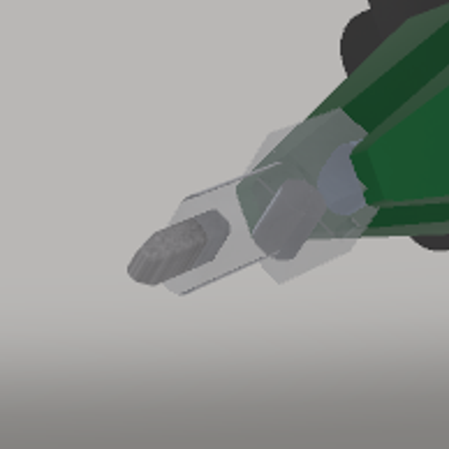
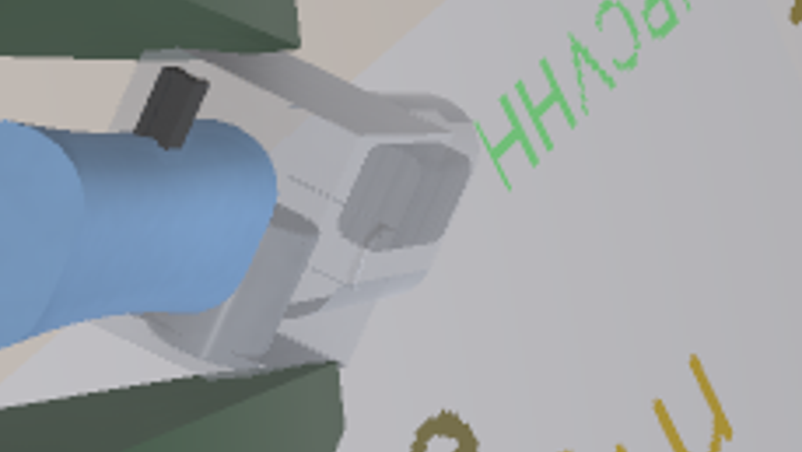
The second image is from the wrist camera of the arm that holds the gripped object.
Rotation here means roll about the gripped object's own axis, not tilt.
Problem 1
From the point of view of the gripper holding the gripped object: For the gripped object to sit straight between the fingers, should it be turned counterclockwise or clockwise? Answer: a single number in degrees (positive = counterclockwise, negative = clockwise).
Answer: 31
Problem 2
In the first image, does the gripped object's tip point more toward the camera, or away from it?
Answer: Toward
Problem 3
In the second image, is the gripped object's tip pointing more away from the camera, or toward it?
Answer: Away
